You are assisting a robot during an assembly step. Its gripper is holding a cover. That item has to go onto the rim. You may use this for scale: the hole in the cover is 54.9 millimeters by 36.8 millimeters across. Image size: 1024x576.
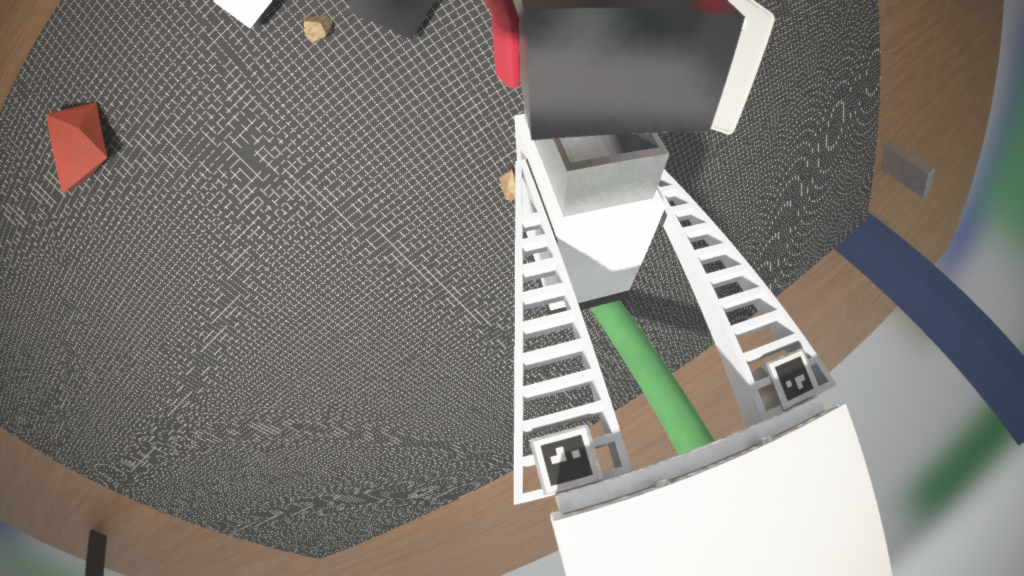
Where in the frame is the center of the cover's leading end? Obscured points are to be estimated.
[595, 64]

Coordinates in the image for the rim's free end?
[591, 107]

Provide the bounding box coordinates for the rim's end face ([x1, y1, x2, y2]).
[522, 60, 669, 171]

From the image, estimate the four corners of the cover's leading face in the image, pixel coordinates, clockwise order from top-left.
[508, 22], [635, 17], [709, 133], [531, 141]

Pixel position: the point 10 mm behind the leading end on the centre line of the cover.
[597, 31]

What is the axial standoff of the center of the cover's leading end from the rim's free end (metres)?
0.0315

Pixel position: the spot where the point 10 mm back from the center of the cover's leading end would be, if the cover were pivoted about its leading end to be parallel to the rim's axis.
[598, 33]

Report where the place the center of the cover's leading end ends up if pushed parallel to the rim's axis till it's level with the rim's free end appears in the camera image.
[586, 145]

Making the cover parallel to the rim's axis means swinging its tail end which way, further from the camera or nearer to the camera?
Nearer

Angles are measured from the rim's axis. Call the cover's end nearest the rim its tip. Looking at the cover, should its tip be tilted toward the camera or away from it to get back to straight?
away

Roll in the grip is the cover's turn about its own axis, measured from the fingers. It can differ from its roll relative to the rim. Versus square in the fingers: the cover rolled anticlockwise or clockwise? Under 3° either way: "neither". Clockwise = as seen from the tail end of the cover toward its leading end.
Clockwise

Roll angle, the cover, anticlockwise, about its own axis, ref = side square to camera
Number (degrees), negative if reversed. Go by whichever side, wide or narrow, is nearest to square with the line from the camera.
15

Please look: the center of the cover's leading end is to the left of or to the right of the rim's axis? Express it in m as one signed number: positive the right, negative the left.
-0.0001

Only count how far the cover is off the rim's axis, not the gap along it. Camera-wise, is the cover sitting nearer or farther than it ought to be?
nearer

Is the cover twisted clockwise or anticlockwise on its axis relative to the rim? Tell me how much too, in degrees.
9° clockwise

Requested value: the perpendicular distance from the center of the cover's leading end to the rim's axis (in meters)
0.0191

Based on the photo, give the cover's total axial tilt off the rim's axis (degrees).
3
